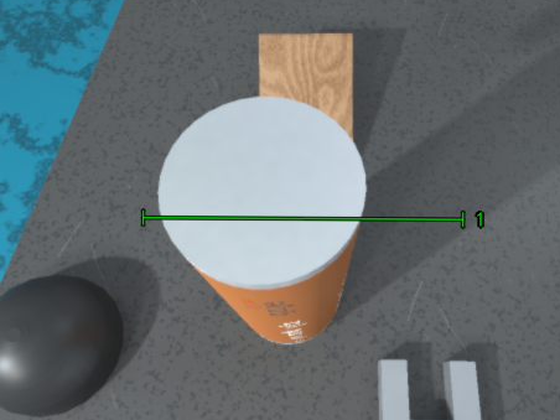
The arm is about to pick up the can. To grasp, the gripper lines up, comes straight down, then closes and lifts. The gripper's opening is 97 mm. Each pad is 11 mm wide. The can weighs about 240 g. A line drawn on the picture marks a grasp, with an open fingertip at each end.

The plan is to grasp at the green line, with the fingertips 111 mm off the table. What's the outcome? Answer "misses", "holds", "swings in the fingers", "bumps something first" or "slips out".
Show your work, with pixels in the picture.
Open fingertips: (143, 217) and (462, 219)
Way in: clear.
The fingers overlap it by 23 mm from their tips.
Width at the pads: 53 mm
Once gripped, the pads press on it about 5° from head-on.
Weight: about 240 g
Center of mass: (280, 257), 2 mm horizontally from the middle of where it's gripped
The pads can hold that.
Answer: holds
